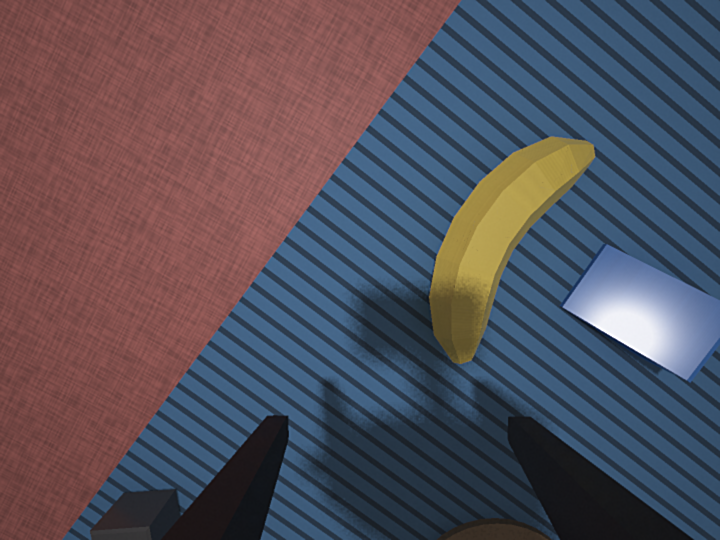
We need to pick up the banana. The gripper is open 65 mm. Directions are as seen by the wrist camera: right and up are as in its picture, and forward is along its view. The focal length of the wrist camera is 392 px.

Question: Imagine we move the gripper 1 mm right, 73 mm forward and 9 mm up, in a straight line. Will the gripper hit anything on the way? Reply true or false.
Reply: true
